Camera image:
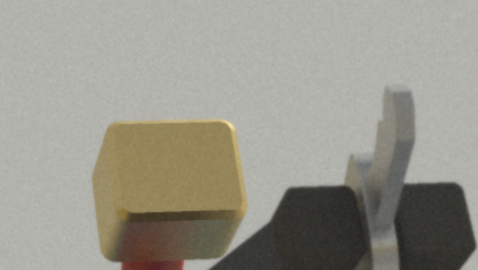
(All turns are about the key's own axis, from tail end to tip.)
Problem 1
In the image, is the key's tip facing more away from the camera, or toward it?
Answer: Toward
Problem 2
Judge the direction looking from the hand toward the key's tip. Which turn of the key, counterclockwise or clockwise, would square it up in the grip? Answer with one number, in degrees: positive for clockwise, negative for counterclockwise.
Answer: +1.5
